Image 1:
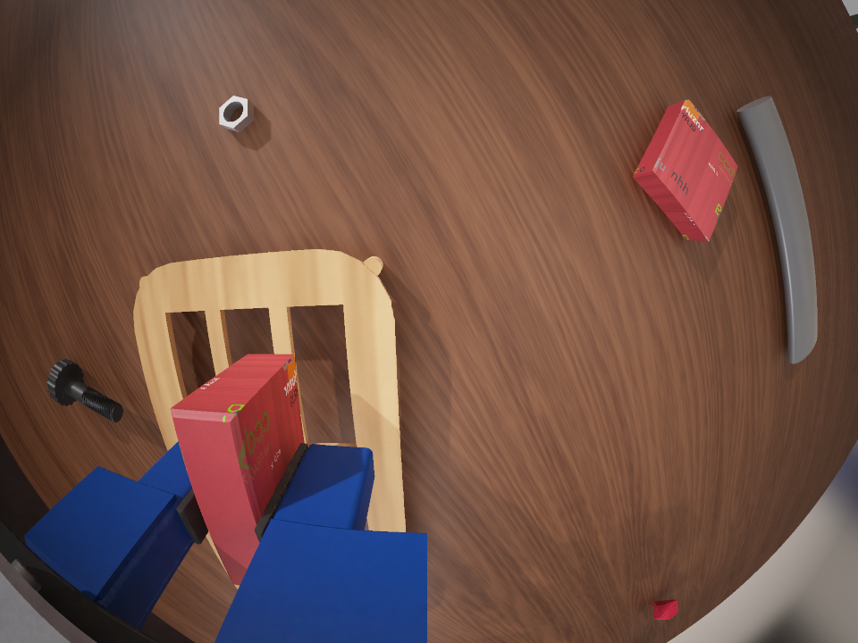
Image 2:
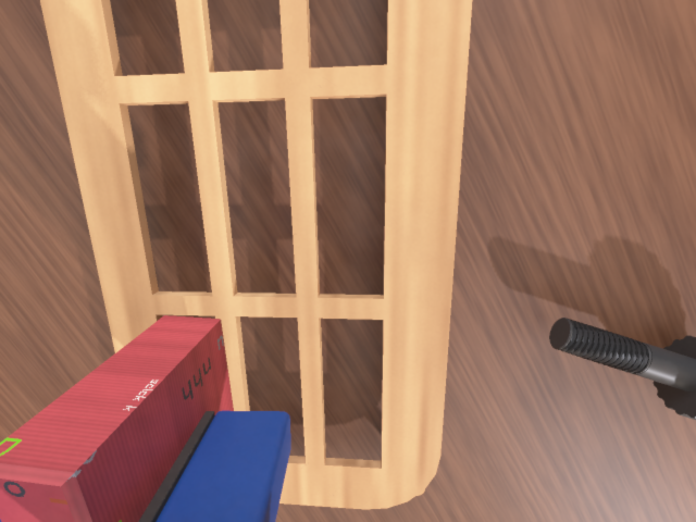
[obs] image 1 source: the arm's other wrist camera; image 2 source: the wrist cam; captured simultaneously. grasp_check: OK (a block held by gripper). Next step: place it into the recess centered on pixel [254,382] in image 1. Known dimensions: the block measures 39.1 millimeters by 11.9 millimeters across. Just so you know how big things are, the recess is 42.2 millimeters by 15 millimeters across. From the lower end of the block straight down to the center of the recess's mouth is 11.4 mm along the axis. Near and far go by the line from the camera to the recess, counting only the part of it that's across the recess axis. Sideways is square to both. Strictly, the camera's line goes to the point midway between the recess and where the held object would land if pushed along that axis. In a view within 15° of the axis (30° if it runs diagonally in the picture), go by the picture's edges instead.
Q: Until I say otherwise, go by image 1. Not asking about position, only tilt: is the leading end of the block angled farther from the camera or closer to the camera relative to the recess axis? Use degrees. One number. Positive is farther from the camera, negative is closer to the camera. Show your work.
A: If it were straight, the block would be seen about 37° from end-on
It's seen about 31° from end-on
Its tail end leans 37 - 31 = 6° closer to the camera, so its leading end points farther from the camera
Final answer: 6
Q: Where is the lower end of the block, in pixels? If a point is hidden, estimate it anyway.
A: [281, 427]
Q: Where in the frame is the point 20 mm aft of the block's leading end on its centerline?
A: [256, 470]
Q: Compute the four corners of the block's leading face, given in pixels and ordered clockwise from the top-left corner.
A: [253, 357], [291, 357], [309, 487], [275, 486]
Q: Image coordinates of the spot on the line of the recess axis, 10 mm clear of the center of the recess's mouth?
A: [240, 398]
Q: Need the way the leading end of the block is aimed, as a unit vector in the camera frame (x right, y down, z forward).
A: [-0.12, -0.15, 0.98]
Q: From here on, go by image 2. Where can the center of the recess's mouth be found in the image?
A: [272, 394]
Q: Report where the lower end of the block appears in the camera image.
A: [208, 394]
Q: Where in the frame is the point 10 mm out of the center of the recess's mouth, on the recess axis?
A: [259, 421]
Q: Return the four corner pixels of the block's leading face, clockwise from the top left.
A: [172, 317], [219, 320], [239, 460], [199, 455]
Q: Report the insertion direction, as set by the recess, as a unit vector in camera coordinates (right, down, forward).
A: [0.09, -0.27, 0.96]
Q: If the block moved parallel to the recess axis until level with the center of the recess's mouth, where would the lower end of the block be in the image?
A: [229, 366]
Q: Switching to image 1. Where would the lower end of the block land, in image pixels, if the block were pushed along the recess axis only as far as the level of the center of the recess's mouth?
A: [292, 407]
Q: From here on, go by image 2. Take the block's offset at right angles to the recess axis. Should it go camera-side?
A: No.
